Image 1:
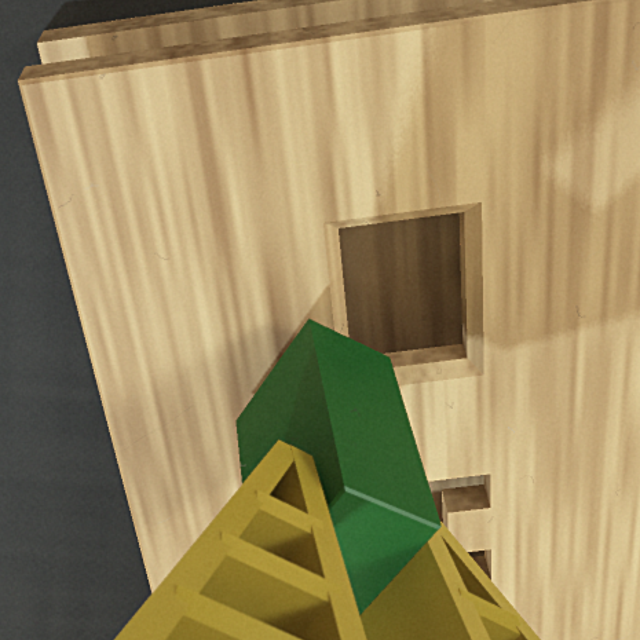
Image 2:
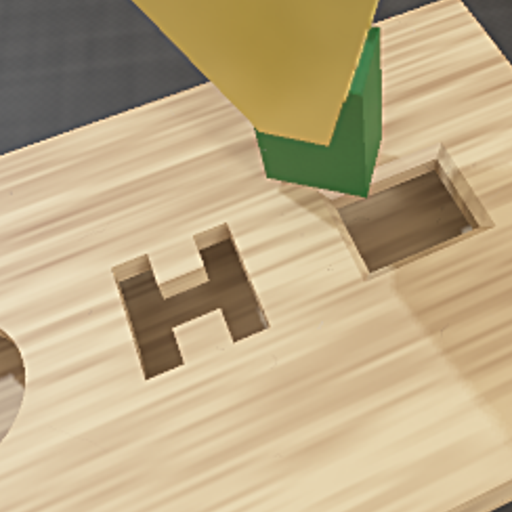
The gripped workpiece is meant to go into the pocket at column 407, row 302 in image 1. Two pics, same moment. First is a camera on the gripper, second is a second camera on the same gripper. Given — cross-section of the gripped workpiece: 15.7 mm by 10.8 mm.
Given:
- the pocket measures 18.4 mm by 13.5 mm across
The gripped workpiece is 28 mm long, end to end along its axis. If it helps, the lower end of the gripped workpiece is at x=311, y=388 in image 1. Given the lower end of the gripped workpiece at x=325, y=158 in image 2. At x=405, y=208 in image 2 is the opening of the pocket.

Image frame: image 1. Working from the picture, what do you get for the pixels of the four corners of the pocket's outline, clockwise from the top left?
x=339, y=234, x=466, y=218, x=470, y=365, x=353, y=379

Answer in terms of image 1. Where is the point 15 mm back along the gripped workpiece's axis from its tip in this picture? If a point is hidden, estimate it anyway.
x=328, y=473

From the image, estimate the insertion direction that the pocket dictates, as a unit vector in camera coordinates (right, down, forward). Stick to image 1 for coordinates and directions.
[-0.03, -0.58, 0.81]

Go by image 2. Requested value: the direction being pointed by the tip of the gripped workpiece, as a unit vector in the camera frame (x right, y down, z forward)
[0.08, 0.56, 0.82]

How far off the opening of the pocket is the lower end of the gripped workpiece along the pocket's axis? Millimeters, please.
2.6 mm

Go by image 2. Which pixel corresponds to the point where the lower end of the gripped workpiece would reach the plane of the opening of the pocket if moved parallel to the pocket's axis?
x=325, y=167

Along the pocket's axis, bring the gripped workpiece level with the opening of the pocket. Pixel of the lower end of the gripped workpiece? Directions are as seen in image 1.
x=310, y=375

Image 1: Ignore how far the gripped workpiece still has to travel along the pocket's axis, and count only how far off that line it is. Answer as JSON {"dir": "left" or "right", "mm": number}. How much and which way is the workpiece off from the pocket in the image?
{"dir": "left", "mm": 12.3}

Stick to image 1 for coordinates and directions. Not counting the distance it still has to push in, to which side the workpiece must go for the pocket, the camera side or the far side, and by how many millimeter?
To the camera side, 7.0 mm.

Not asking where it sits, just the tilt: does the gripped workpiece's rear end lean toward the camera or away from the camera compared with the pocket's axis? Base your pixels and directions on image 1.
Away

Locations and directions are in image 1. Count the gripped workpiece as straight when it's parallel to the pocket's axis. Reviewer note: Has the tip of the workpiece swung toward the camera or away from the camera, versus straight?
The tip has swung 4° toward the camera.

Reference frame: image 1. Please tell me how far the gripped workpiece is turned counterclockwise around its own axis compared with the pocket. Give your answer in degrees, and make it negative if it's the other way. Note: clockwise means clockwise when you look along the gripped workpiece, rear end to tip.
-38

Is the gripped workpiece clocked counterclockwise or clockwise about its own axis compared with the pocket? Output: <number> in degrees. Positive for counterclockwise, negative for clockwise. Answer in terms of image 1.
-38

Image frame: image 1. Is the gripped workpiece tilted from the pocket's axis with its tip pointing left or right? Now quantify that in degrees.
2 degrees left

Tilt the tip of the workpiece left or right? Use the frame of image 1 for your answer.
Right

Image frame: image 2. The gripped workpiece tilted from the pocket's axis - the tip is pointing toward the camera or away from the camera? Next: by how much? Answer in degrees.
4 degrees away

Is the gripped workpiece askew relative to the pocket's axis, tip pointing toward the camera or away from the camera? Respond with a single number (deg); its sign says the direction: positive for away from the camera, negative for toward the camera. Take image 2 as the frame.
4
